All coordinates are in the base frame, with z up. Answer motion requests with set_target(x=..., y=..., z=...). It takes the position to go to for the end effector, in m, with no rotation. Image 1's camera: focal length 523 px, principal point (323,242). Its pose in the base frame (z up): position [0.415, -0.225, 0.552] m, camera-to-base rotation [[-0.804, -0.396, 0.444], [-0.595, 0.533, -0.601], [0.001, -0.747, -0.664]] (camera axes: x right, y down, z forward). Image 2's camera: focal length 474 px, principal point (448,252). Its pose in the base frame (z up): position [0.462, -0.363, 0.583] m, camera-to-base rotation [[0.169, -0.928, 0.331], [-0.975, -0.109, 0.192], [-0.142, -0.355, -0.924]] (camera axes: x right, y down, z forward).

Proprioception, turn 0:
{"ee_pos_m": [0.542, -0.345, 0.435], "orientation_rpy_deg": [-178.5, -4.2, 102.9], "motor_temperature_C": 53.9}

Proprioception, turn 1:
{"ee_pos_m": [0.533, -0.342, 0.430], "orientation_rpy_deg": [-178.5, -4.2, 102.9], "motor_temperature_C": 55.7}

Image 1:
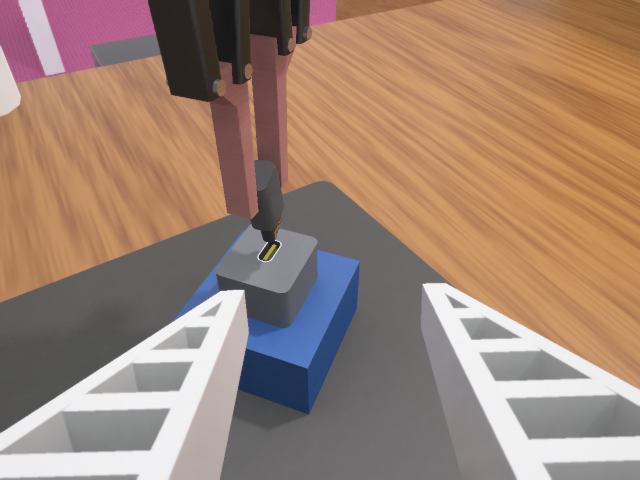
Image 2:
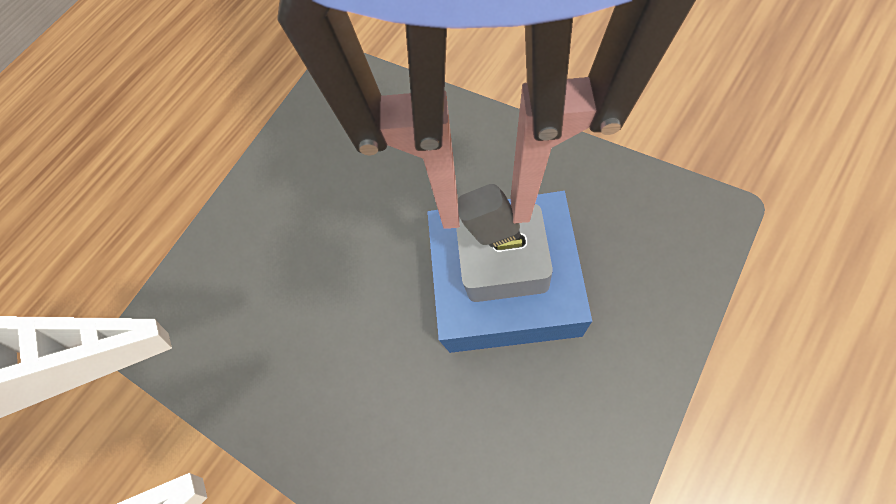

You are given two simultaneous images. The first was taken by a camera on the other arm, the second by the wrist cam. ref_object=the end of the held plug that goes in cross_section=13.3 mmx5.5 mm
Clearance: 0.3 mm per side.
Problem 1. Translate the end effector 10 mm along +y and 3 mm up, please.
set_target(x=0.533, y=-0.332, z=0.433)

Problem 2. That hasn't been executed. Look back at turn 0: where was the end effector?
[0.542, -0.345, 0.435]

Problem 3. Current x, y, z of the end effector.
[0.533, -0.342, 0.430]

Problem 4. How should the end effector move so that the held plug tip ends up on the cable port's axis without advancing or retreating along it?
set_target(x=0.537, y=-0.343, z=0.430)
